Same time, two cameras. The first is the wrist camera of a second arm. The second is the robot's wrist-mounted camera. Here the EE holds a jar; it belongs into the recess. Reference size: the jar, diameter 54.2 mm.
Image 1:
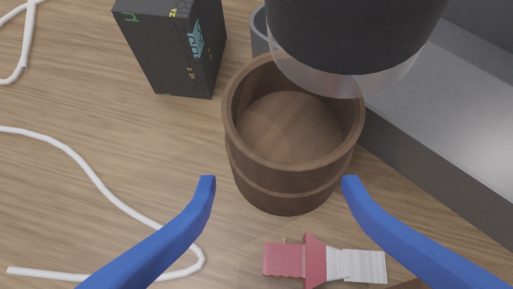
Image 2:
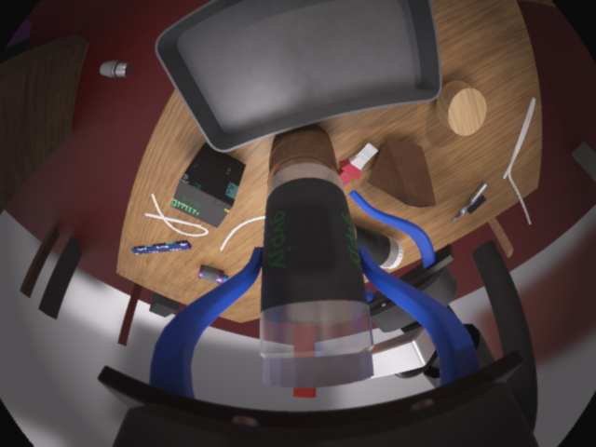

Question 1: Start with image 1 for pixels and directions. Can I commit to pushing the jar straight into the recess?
No. Swing the jar's back end 2° right and 5° to the far side, pivoting on its leading end. Move the jar 13.9 mm left and 12.7 mm to the near side. Then guide it straight in.
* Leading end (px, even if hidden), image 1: (341, 37)
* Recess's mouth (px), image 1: (292, 103)
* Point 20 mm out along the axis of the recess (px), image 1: (295, 75)
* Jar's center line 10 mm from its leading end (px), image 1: (345, 17)
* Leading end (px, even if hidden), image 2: (305, 191)
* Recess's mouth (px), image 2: (303, 185)
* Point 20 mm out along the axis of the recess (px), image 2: (304, 200)
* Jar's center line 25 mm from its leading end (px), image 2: (307, 218)
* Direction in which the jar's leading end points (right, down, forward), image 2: [-0.03, -0.81, 0.58]
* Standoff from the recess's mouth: 30.5 mm
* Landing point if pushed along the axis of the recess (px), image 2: (304, 167)
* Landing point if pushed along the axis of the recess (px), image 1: (327, 86)
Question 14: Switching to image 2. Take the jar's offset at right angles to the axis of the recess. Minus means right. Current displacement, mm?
-1.1 mm
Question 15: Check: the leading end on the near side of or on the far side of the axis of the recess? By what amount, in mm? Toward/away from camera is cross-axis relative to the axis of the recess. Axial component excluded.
Near side, 18.8 mm
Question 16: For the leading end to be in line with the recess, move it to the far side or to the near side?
Far side
